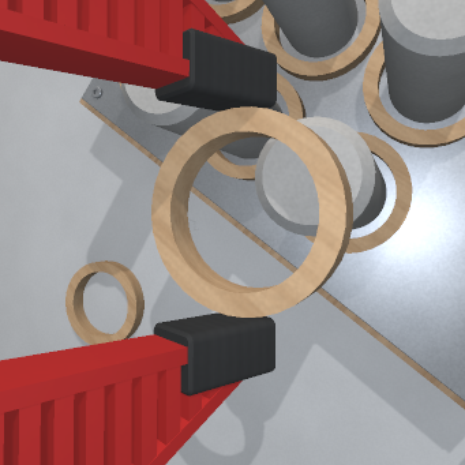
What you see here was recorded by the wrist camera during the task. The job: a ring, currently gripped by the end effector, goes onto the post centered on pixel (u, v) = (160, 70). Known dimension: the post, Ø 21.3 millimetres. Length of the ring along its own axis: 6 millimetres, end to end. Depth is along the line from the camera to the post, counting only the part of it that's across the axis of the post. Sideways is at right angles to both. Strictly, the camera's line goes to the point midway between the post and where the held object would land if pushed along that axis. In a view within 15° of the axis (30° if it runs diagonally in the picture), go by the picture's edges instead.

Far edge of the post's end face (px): (126, 57)
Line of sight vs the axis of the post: 33°
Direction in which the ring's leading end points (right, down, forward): [0.45, 0.01, 0.90]
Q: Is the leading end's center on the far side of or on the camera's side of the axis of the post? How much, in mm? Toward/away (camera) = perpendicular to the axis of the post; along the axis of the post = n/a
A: Camera's side, 29.7 mm
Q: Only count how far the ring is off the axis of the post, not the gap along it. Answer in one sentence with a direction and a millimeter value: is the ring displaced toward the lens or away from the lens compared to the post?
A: It is displaced 29.7 mm toward the lens.
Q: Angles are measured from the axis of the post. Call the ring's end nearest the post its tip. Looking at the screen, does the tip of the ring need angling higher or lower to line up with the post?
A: Lower
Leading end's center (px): (253, 212)
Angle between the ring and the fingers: 25°
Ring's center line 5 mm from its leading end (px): (242, 212)
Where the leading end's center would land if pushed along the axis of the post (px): (257, 212)
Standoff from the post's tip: 2.6 mm
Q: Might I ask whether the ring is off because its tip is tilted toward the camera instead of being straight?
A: Yes
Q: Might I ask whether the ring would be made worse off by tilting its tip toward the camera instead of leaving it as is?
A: Yes
